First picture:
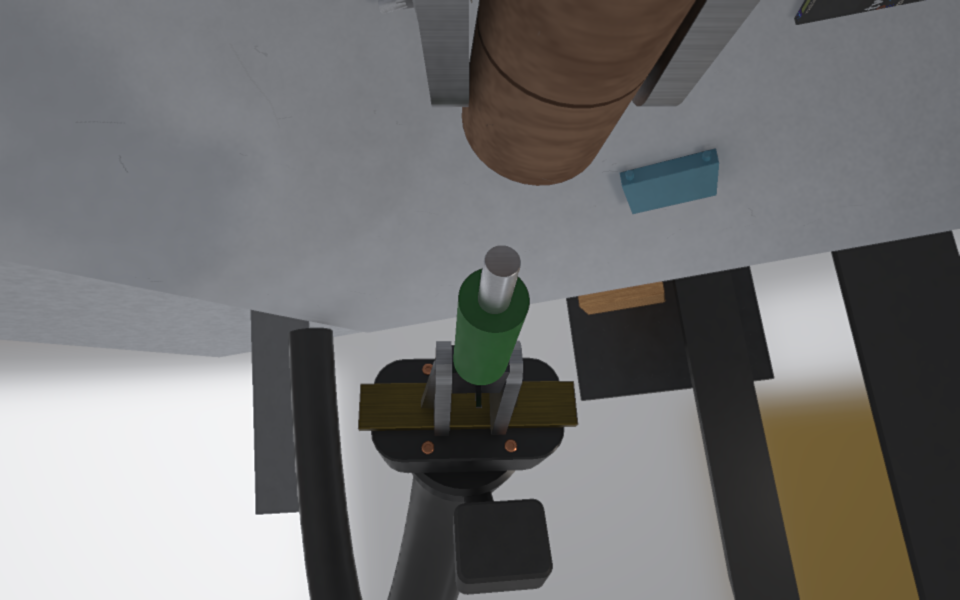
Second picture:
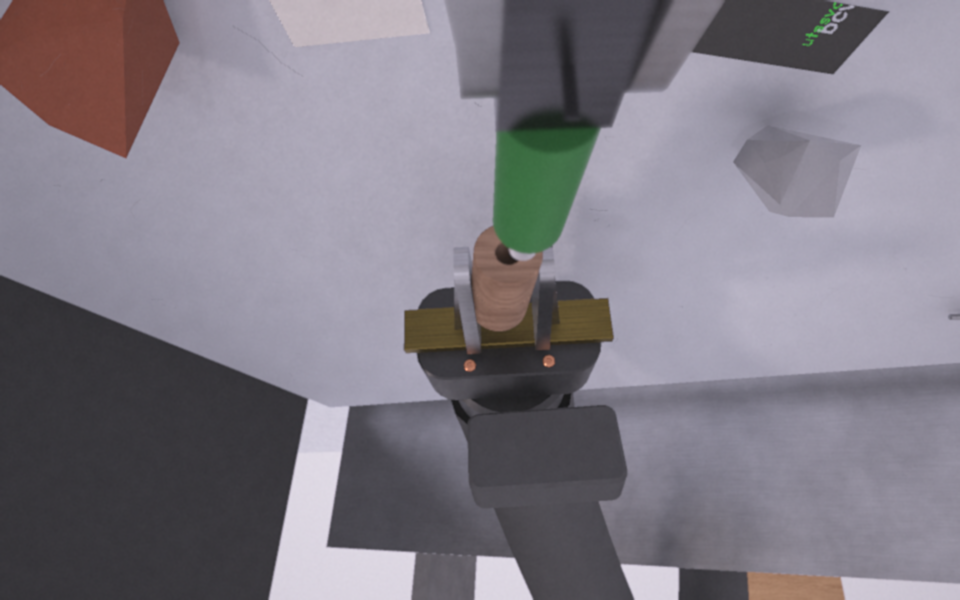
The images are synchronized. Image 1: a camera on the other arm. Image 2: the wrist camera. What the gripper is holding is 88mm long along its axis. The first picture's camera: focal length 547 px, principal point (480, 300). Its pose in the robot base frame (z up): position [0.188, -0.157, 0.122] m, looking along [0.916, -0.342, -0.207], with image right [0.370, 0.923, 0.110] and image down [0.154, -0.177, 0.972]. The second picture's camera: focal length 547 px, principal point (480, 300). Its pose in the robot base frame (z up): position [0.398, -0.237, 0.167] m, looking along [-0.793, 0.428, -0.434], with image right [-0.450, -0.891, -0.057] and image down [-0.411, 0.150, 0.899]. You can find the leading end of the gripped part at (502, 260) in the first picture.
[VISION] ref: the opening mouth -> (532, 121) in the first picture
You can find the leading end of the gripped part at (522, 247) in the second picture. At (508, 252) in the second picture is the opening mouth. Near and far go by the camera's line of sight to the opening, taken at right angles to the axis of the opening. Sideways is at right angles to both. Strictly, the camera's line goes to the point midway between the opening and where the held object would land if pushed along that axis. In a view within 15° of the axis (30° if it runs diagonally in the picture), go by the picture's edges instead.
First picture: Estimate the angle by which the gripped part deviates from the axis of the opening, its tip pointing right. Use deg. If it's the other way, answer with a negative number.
-6
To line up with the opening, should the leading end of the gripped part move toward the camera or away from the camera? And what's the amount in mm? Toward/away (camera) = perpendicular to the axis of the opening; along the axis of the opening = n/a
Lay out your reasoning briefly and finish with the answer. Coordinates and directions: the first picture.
The first picture: tip at (502, 260), opening at (532, 121)
The second picture: tip at (522, 247), opening at (508, 252)
Let g be the gap along the axis, d the offset away from the first picture's camera, and s the offset to the right in the first picture
s ≈ 4.6 mm
In the first picture it looks 25.8 mm out along the axis: 0.58 g - 0.81 d + 0.04 s = 25.8
In the second picture it looks 1.9 mm out along the axis: 0.48 g + 0.71 d - 0.52 s = 1.9
Solving: g = 27.1 mm, d = -12.2 mm
Final answer: Away, 12.2 mm
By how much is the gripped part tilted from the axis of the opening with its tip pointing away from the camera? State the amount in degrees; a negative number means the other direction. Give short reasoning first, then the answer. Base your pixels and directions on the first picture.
Tip at (502, 260)
50 mm back along its center line: (483, 345)
If it were straight, that would be at (473, 320)
The difference has a component of 19.2 px toward the camera
At about 3.48 px/mm, that's 19.2 / 3.48 = 5.5 mm
Its rear end leans asin(5.5 / 50) = 6° that way, so its tip points away from the camera
Final answer: 6
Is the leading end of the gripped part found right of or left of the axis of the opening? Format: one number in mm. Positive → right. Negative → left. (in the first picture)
4.6
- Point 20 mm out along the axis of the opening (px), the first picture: (509, 183)
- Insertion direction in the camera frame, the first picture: [0.13, -0.27, -0.96]
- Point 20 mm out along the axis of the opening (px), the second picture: (514, 219)
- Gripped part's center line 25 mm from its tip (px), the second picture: (530, 207)
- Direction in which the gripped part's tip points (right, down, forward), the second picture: [0.01, 0.25, 0.97]
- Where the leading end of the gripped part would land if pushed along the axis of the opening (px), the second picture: (512, 290)
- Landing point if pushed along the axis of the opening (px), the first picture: (533, 199)
